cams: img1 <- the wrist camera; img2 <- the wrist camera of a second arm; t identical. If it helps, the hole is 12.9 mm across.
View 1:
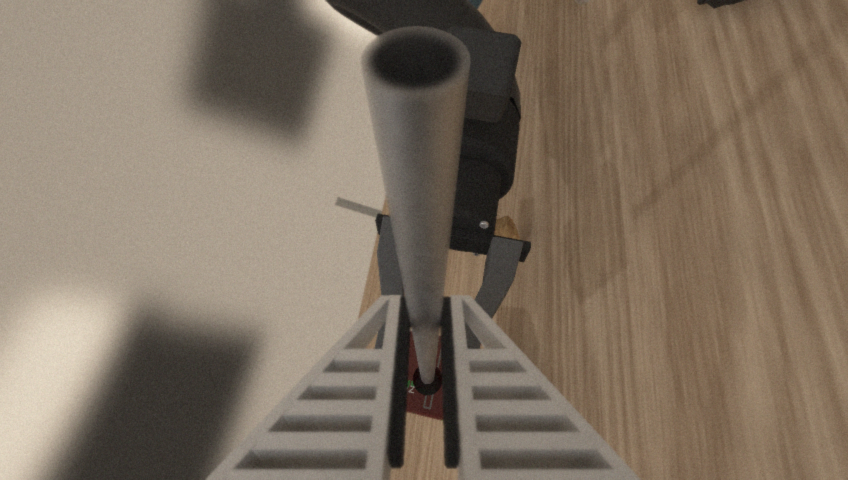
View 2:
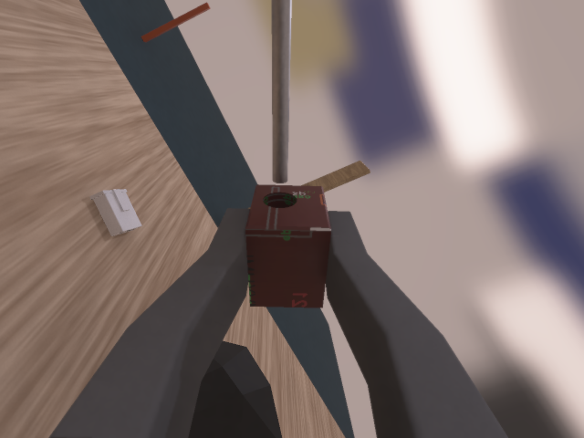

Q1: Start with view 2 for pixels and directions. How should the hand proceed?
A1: It's lined up and straight, so guide it straight in.
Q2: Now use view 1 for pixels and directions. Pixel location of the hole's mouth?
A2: [427, 379]
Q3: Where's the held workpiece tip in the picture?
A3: [427, 376]
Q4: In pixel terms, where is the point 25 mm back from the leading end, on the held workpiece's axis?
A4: [427, 368]
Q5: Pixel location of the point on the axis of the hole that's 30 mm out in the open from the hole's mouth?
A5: [427, 369]
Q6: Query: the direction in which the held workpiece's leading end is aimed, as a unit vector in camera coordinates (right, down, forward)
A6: [0.00, 0.47, 0.88]
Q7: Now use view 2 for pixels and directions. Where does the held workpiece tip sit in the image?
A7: [280, 180]
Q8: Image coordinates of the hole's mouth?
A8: [279, 199]
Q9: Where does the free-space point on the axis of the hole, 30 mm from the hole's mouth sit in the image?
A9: [280, 118]
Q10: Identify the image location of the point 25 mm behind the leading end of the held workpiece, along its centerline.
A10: [280, 109]
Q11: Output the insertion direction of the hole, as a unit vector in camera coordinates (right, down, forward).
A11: [-0.03, 0.86, 0.52]
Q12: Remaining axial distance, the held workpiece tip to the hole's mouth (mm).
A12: 8 mm
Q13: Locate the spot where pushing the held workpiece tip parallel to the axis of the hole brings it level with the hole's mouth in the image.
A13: [279, 199]
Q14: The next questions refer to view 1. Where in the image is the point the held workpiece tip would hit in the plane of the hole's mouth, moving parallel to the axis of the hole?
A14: [427, 379]
